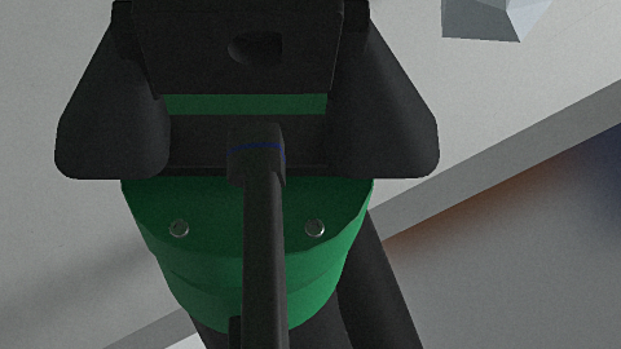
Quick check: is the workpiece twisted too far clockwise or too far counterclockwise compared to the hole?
counterclockwise
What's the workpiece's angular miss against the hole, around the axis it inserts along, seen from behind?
6 degrees counterclockwise
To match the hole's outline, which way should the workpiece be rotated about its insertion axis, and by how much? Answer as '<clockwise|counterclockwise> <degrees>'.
clockwise 6
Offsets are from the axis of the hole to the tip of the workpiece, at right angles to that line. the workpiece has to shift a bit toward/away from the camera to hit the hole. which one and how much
away, 1.5 mm
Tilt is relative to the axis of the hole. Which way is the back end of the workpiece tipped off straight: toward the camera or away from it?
The back end is tipped away from the camera.
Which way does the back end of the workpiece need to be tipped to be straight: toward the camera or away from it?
The back end needs to be tipped toward the camera.
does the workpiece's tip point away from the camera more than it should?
no
